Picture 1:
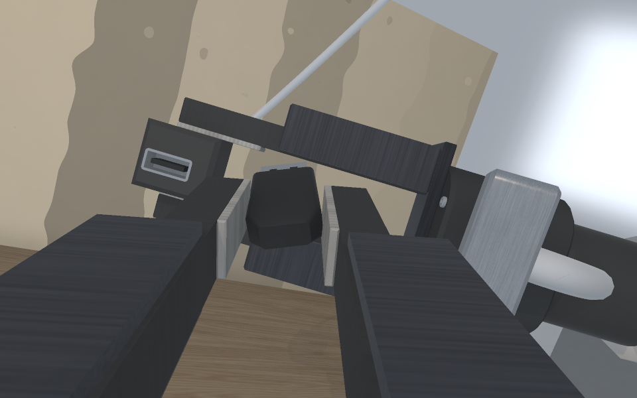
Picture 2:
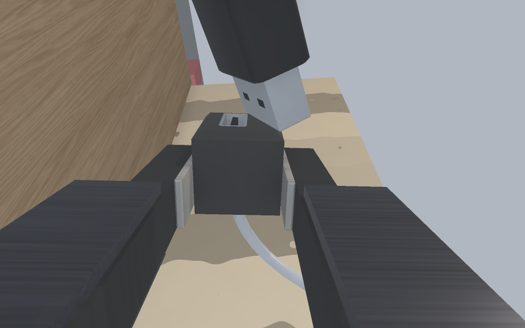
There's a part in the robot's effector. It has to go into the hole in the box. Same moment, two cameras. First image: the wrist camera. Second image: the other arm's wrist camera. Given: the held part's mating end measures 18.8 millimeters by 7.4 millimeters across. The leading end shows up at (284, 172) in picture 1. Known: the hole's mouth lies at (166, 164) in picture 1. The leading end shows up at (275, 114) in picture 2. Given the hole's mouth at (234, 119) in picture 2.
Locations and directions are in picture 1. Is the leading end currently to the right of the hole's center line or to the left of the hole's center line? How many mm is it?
right, 53.1 mm
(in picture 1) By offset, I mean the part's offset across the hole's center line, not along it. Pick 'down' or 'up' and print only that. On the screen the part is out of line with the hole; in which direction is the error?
down
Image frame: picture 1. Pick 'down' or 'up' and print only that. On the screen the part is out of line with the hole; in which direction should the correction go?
up
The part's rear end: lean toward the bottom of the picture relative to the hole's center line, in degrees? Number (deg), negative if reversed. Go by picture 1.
22
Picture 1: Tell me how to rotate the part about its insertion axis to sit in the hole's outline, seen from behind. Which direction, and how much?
Clockwise, 23 degrees
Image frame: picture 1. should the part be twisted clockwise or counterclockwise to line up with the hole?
clockwise
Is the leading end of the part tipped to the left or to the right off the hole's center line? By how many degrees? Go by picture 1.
left, 3°
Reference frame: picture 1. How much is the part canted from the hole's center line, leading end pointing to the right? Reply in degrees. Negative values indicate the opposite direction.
-3
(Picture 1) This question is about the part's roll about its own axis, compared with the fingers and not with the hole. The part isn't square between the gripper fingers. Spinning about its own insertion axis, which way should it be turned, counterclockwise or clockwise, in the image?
clockwise
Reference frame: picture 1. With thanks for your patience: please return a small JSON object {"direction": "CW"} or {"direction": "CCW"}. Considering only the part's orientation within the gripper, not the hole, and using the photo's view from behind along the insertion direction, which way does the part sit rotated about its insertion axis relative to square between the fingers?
{"direction": "CCW"}
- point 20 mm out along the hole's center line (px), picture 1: (149, 164)
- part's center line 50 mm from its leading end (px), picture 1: (285, 235)
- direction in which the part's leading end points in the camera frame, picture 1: [-0.08, -0.44, 0.89]
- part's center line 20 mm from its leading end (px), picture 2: (245, 21)
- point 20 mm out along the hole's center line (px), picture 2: (234, 65)
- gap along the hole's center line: 13.6 mm
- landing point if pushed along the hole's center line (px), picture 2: (272, 170)
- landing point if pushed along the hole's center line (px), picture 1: (286, 171)
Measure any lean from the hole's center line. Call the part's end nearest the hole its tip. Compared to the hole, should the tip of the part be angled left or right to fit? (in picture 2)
Left.
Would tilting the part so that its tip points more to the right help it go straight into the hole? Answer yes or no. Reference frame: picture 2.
no
